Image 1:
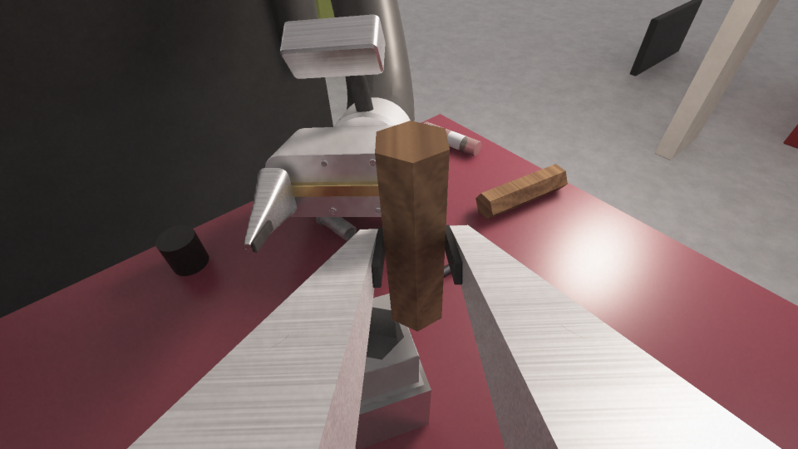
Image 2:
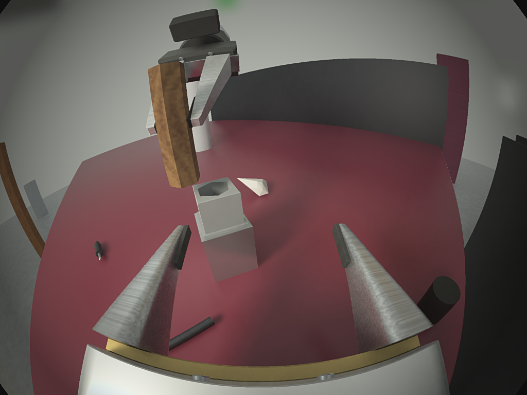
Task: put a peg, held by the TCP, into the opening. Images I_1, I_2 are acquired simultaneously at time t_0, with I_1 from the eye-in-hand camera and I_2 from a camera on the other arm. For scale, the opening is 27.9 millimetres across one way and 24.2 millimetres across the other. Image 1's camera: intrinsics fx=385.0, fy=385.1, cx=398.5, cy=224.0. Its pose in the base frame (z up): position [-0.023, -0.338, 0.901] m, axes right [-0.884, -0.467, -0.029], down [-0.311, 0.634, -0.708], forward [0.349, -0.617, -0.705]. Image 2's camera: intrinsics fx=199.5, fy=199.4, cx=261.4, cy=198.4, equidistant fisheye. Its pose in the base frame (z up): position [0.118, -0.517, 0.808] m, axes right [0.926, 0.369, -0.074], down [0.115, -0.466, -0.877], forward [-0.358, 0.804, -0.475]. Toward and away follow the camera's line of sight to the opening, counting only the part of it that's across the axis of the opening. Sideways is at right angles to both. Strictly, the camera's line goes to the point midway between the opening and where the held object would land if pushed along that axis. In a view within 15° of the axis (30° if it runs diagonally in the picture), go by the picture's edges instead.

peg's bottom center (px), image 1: [416, 307]
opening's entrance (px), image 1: [373, 331]
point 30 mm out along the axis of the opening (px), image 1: [367, 291]
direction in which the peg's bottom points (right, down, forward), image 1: [0.05, 0.74, 0.67]
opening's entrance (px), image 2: [214, 188]
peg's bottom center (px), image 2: [185, 180]
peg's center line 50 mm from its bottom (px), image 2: [171, 111]
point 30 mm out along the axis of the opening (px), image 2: [207, 149]
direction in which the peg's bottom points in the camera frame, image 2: [0.05, 0.86, 0.51]
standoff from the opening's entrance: 11.0 mm
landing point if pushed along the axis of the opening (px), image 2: [188, 194]
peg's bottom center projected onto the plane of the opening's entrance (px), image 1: [416, 320]
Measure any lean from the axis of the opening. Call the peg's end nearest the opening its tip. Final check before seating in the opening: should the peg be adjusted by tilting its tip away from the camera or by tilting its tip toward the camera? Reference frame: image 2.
It should be adjusted by tilting its tip 2.8° toward the camera.
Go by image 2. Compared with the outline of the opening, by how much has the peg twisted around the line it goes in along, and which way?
Clockwise, 17.1°.
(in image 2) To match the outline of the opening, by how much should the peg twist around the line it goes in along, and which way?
Anticlockwise, 17.1°.
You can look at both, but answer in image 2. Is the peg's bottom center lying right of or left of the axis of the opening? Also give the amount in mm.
left, 19.8 mm
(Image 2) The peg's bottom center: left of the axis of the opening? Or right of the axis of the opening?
left
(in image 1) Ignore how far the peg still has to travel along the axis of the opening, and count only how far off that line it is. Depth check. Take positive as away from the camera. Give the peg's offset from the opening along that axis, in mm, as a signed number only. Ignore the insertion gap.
+3.6
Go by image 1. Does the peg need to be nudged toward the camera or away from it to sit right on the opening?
Toward it
